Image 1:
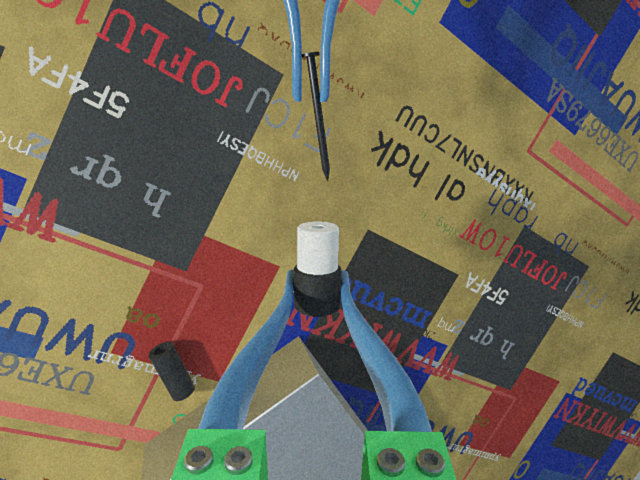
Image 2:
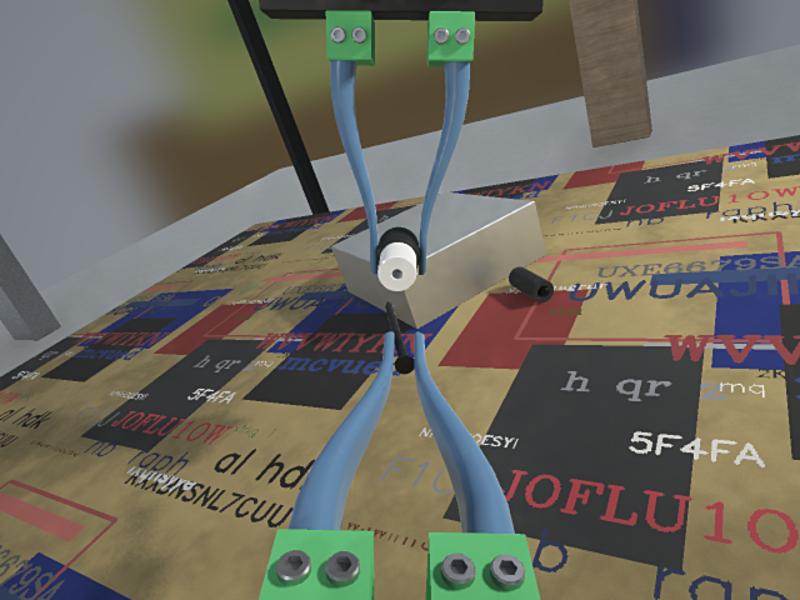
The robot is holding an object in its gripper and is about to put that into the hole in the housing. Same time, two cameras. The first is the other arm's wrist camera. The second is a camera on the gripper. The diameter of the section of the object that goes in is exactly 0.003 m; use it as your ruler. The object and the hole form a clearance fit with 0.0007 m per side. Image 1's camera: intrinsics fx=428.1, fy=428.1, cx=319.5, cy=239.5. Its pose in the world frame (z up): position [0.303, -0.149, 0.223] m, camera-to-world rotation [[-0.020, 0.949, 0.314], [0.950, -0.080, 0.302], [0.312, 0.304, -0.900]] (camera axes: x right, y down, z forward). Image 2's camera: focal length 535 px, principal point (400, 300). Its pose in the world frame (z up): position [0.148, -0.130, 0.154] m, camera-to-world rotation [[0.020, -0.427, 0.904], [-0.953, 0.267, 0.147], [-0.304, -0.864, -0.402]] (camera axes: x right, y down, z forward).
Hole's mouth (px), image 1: (318, 226)
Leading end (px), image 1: (327, 181)
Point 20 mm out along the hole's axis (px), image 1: (319, 174)
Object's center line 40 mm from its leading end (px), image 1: (312, 68)
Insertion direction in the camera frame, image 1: [-0.02, 0.95, 0.30]
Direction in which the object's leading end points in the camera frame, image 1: [0.14, 0.94, 0.30]
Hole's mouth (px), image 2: (397, 274)
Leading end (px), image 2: (387, 301)
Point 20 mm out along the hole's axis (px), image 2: (396, 295)
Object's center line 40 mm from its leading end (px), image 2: (403, 357)
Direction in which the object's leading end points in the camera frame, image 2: [-0.14, -0.44, 0.89]
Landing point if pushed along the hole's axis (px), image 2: (389, 283)
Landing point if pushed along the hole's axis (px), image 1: (326, 224)
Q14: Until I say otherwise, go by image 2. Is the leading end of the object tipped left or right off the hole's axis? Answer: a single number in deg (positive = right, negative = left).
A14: -9
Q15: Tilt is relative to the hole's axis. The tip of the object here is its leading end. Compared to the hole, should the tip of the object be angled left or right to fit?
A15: Right.
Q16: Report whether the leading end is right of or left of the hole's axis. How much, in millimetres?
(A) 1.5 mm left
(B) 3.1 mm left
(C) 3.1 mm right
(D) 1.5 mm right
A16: B
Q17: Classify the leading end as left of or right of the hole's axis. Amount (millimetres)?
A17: Left, 3.1 mm
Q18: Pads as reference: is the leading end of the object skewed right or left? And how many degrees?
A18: Left, 9°
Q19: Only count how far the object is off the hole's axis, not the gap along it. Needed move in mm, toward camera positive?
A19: 4.2 mm
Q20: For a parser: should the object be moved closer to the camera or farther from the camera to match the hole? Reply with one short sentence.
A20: It should be moved closer to the camera.
